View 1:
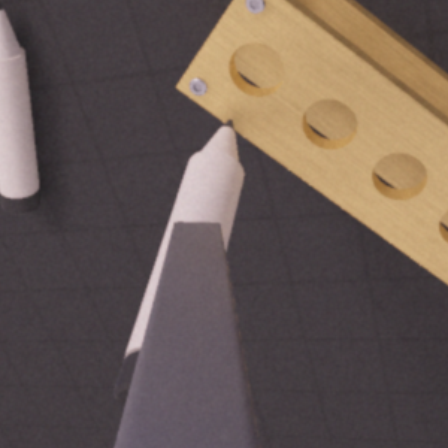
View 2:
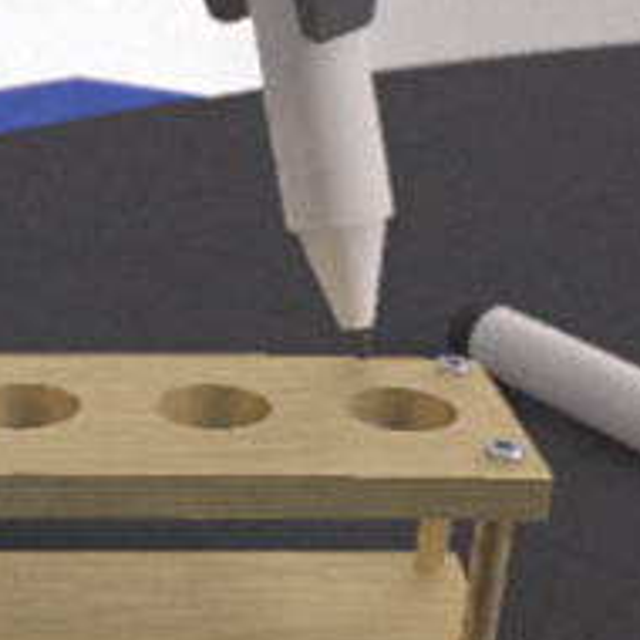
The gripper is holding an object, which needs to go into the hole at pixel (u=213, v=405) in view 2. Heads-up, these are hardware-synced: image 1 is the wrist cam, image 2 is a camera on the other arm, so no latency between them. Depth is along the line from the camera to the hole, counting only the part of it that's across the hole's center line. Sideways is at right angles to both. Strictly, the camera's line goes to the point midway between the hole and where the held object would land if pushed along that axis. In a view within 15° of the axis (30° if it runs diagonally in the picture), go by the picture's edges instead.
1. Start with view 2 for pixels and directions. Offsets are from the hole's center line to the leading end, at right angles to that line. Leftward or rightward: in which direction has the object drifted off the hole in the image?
Rightward
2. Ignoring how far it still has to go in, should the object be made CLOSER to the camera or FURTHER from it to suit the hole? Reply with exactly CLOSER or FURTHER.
CLOSER
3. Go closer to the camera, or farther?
Closer.
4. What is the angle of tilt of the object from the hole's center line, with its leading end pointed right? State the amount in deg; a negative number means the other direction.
12
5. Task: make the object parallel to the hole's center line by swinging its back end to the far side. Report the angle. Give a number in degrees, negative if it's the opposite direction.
-9
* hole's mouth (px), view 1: (329, 124)
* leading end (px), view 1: (230, 120)
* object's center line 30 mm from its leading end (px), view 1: (210, 192)
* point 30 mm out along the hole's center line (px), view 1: (313, 175)
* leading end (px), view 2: (361, 359)
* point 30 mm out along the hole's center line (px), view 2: (220, 197)
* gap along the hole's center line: 0 mm
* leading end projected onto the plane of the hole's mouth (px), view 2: (361, 361)
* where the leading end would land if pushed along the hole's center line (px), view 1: (230, 120)
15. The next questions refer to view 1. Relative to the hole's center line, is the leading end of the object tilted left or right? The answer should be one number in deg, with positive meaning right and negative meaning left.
-9
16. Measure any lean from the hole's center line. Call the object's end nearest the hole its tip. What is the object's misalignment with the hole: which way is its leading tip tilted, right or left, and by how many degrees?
Left, 9 degrees
